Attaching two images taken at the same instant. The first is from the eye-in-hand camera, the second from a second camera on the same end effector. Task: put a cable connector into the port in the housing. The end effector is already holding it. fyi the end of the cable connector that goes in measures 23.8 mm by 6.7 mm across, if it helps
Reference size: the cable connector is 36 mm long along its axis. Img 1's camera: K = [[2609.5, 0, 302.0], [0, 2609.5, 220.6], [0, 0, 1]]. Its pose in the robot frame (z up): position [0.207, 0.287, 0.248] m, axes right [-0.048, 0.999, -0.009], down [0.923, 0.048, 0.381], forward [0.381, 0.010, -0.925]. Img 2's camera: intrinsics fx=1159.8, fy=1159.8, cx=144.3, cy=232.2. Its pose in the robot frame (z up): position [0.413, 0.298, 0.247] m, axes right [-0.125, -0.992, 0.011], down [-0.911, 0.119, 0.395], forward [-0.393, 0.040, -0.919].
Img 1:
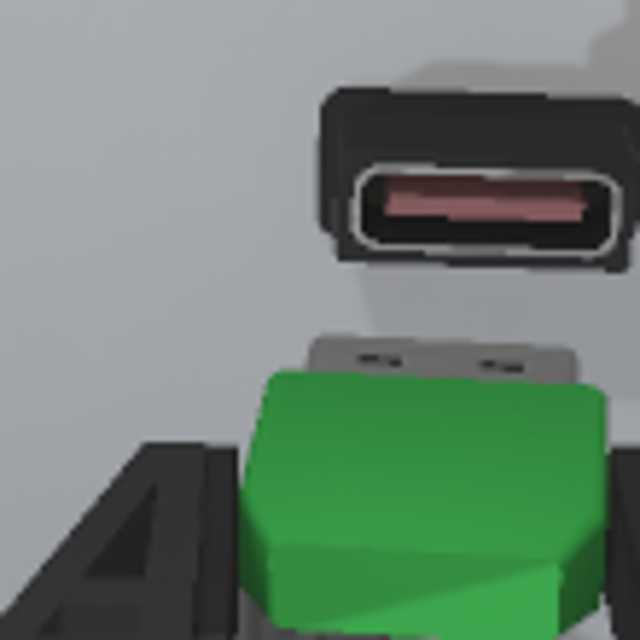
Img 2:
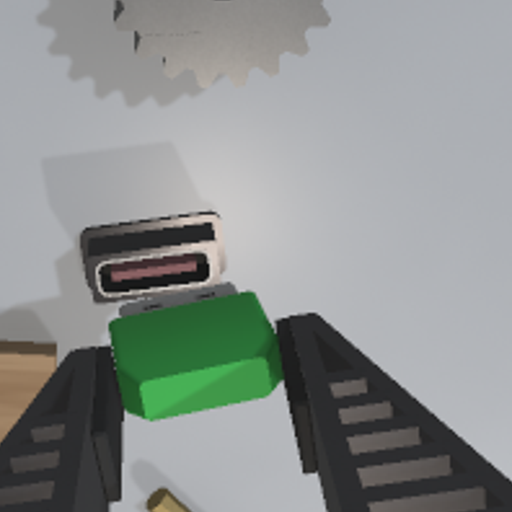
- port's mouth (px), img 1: (486, 211)
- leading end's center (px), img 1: (443, 372)
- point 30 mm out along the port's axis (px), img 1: (505, 341)
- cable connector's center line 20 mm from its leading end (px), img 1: (427, 488)
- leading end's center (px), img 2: (178, 307)
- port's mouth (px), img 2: (154, 273)
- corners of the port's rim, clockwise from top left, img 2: (97, 265), (207, 250), (211, 280), (102, 294)
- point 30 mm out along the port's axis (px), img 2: (157, 337)
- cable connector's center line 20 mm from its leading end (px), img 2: (193, 350)
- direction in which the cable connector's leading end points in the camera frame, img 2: [-0.10, -0.33, 0.94]
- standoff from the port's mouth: 27 mm
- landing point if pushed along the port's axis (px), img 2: (174, 251)
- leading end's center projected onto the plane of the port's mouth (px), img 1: (432, 252)
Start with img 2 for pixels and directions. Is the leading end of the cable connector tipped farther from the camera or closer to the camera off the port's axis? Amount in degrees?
3° farther
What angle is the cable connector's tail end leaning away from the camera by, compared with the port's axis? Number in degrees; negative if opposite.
-3
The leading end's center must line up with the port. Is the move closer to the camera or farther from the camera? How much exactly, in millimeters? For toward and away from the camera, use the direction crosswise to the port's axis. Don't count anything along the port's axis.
5 mm farther
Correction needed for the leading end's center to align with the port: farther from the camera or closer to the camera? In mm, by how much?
5 mm farther
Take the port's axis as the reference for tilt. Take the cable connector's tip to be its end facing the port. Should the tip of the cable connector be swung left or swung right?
It should be swung right.
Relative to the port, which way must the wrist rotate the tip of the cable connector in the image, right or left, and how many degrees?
Right, 6 degrees
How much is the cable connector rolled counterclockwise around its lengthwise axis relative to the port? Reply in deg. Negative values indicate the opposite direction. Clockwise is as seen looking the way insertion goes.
2
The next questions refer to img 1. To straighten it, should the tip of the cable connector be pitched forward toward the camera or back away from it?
The tip should be pitched back away from the camera.
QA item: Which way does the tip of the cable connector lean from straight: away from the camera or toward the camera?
The tip leans 2° toward the camera.
